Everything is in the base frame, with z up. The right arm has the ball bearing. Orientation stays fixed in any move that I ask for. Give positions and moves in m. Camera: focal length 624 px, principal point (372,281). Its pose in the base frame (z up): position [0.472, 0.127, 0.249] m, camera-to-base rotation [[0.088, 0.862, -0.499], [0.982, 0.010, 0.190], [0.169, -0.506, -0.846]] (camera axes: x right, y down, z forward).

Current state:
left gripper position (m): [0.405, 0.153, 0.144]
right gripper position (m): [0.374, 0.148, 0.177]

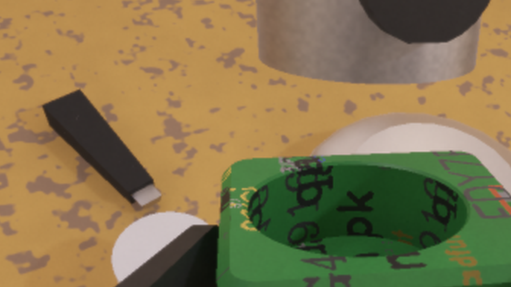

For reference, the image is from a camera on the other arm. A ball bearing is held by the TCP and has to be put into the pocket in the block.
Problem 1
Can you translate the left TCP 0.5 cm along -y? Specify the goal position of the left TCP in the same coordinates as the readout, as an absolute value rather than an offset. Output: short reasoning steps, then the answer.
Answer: Now at [0.405, 0.153, 0.144]
Move by [0.000, -0.005, 0.000]
x: 0.405 + 0.000 = 0.405
y: 0.153 - 0.005 = 0.148
z: 0.144 + 0.000 = 0.144
So: [0.405, 0.148, 0.144]
